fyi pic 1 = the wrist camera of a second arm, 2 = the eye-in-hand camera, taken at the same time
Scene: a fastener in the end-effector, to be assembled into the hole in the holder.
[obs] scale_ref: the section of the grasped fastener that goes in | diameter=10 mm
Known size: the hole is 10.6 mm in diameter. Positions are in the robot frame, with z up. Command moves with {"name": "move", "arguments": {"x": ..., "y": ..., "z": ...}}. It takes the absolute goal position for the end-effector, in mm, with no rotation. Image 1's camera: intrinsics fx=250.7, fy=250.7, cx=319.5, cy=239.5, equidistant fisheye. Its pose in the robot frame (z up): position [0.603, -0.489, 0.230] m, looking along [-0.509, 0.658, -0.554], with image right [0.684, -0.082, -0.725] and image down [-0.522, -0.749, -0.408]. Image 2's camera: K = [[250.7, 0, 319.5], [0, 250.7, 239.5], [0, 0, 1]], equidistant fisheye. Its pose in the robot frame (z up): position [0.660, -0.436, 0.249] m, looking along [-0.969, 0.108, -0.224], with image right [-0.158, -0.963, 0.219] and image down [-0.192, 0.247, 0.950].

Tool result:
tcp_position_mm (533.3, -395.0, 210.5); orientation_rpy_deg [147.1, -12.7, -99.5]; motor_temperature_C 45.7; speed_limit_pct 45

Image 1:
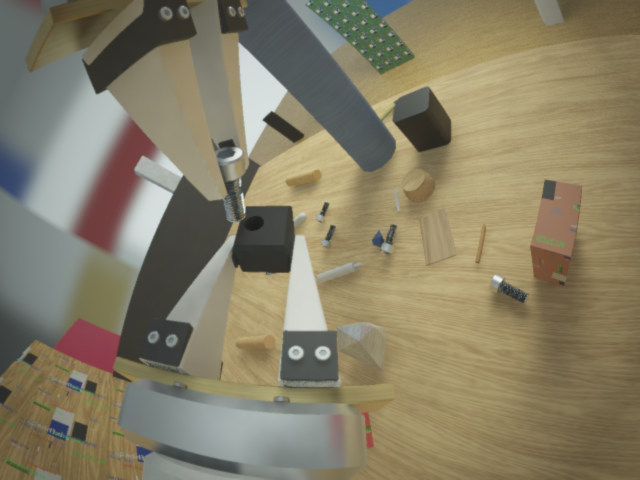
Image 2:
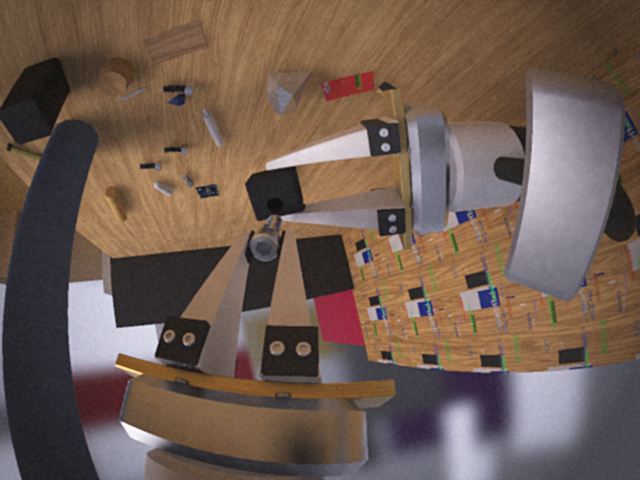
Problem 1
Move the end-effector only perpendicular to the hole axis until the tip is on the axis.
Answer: {"name": "move", "arguments": {"x": 539.6, "y": -398.0, "z": 203.6}}
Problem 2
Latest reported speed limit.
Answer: 45%
